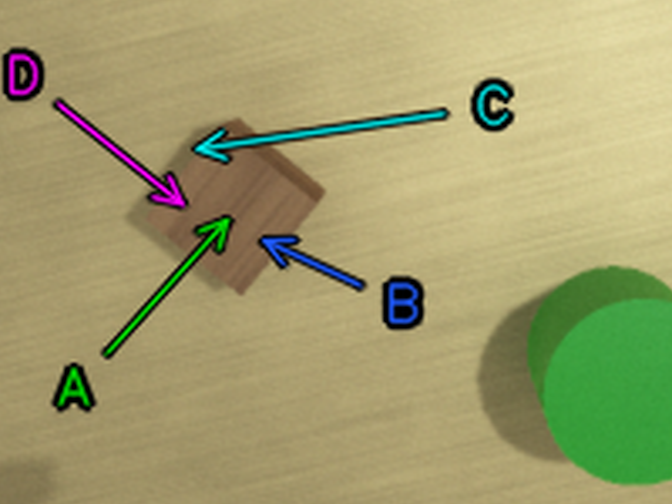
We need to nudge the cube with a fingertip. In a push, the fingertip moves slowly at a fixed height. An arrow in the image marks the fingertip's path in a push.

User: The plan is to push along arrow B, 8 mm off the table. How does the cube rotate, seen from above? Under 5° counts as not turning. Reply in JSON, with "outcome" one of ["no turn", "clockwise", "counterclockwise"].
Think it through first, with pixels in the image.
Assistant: The push goes from (360, 285) to (264, 240).
In the image, it goes mostly left.
The center of mass is at (239, 204). Projected to the push's height, it's at (243, 200).
The push's line passes below the center of mass.
Pushing left, below the center of mass, turns it clockwise.
Answer: {"outcome": "clockwise"}
